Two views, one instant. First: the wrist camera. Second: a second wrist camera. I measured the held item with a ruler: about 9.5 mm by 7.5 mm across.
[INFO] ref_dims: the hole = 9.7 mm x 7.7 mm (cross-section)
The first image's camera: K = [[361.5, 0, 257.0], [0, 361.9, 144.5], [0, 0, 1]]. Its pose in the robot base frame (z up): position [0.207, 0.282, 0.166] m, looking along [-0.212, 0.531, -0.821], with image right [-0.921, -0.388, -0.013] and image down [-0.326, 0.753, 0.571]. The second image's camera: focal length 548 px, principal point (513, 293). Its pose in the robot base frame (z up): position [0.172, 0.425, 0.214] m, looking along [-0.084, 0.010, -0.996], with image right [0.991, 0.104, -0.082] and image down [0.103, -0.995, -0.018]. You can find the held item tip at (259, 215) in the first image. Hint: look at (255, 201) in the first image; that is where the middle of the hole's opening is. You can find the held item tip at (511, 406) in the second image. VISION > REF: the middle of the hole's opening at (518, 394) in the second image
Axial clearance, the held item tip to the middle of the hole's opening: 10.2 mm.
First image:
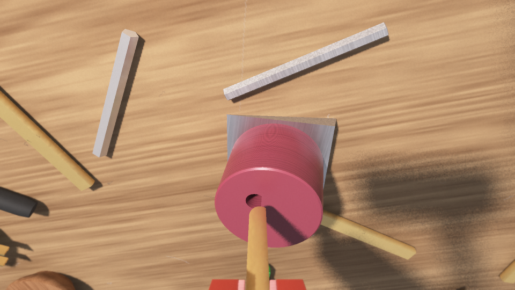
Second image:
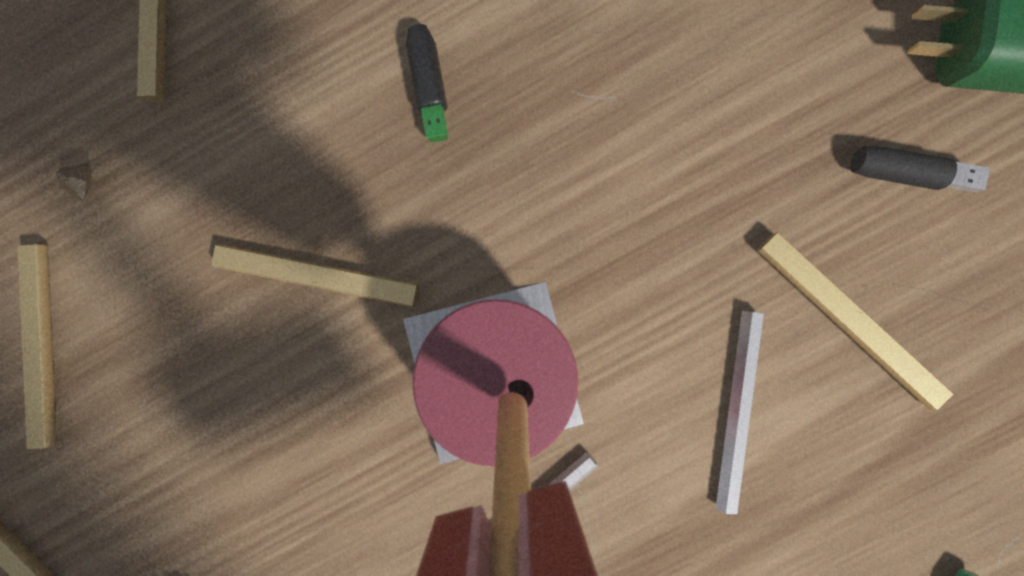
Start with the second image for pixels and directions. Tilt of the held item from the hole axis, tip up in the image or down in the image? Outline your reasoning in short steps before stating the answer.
Tip at (511, 406)
50 mm back along its center line: (510, 521)
If it were straight, that would be at (523, 443)
The difference has a component of 82.1 px down in the image
At about 4.86 px/mm, that's 82.1 / 4.86 = 16.9 mm
Its rear end leans asin(16.9 / 50) = 20° that way, so its tip points up in the image
So: Up
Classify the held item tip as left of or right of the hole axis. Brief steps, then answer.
Tip at (511, 406), hole at (518, 394)
Gap along the axis ≈ 10.2 mm
Pushed straight in, it lands at (509, 402)
Its miss has a component of 9.5 px left
Scale that way ≈ 3.14 px/mm
Offset = 9.5 / 3.14 = 3.0 mm
So: Left
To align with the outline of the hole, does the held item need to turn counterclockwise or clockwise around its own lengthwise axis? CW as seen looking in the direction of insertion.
Clockwise
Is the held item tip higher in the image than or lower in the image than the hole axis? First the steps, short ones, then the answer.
Tip at (511, 406), hole at (518, 394)
Gap along the axis ≈ 10.2 mm
Pushed straight in, it lands at (509, 402)
Its miss has a component of 7.1 px down in the image
Scale that way ≈ 3.18 px/mm
Offset = 7.1 / 3.18 = 2.2 mm
So: Lower
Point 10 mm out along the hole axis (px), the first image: (252, 216)
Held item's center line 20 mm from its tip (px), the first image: (260, 239)
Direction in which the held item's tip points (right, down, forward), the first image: [0.00, -0.29, 0.96]
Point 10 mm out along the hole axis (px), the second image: (521, 399)
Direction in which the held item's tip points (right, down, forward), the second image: [0.00, -0.29, 0.96]
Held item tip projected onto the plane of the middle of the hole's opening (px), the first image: (262, 200)
